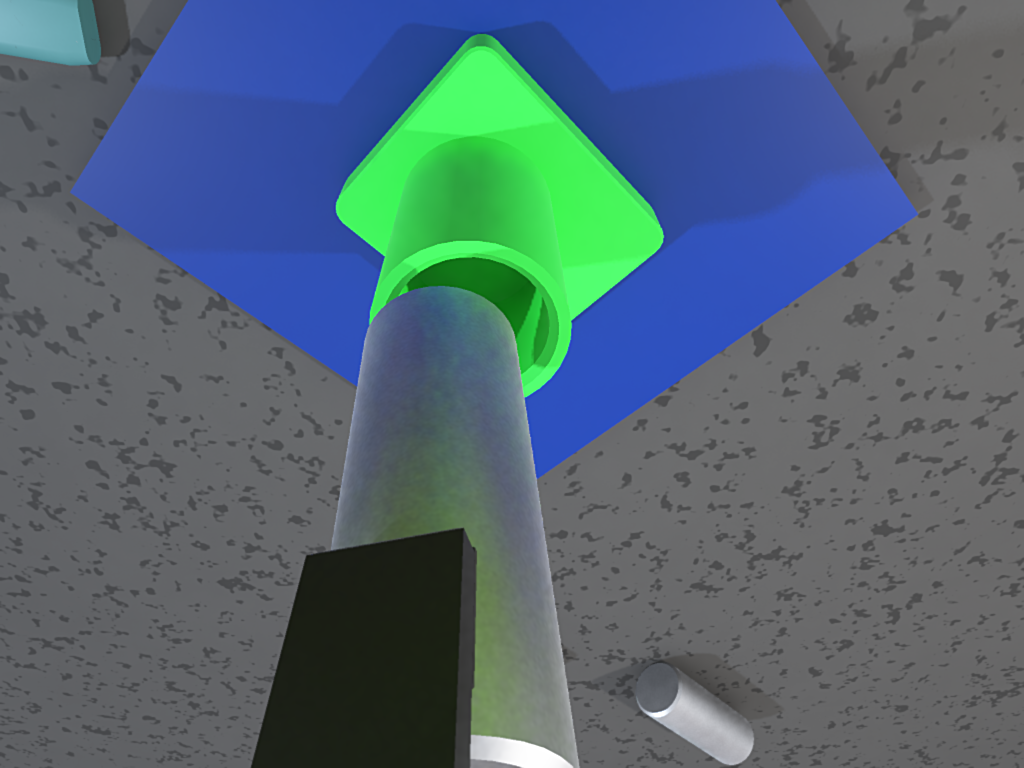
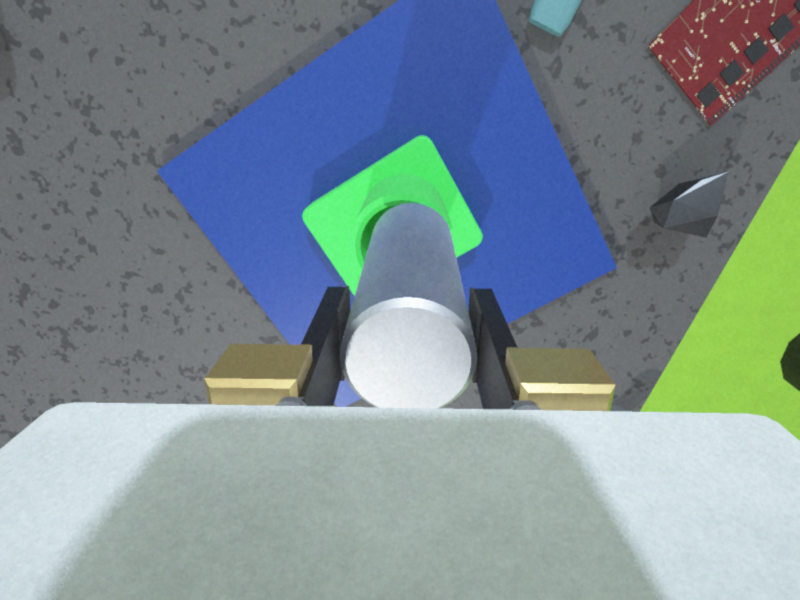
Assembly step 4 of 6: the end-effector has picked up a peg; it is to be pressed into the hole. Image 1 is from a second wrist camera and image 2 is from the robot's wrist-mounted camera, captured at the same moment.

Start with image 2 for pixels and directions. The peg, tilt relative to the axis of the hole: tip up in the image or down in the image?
up
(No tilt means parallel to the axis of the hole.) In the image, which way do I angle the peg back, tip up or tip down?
Tip down
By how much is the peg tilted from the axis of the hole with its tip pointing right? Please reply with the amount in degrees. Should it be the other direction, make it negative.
1
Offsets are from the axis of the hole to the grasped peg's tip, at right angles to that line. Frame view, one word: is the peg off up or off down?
up
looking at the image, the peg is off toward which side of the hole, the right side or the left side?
the right side
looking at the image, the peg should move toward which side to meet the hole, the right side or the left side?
the left side
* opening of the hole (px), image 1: x=470, y=332
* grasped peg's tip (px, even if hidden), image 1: x=441, y=348
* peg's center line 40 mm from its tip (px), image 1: x=440, y=490
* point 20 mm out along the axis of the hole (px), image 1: x=468, y=389
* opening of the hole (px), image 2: x=402, y=247
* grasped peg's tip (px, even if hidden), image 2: x=411, y=241
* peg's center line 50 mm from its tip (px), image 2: x=410, y=294
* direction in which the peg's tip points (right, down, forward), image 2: [0.03, -0.43, 0.90]
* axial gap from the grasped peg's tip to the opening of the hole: 9 mm
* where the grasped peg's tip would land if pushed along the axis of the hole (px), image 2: x=411, y=235
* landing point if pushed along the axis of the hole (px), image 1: x=443, y=323
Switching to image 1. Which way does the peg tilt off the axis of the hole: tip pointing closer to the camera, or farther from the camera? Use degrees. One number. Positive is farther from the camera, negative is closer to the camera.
0
